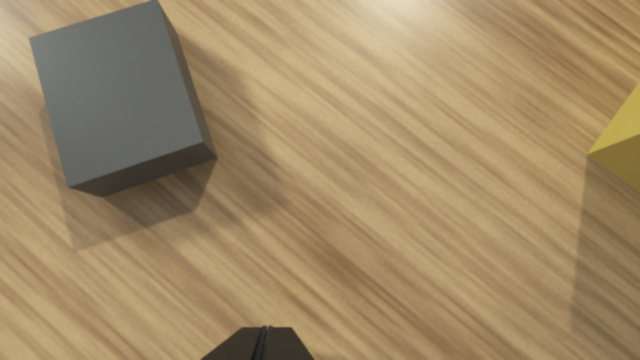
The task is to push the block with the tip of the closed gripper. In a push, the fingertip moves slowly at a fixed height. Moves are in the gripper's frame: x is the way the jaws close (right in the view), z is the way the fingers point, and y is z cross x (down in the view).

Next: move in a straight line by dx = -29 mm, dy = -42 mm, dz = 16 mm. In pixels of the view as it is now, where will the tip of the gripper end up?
(157, 150)

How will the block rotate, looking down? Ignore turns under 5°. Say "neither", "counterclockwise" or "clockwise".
neither
